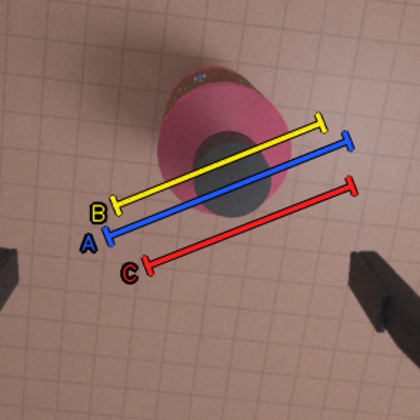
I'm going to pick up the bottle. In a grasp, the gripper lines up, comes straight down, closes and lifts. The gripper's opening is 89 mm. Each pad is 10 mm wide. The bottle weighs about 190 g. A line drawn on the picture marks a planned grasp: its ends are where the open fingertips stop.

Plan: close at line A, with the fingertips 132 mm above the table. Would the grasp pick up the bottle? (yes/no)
no
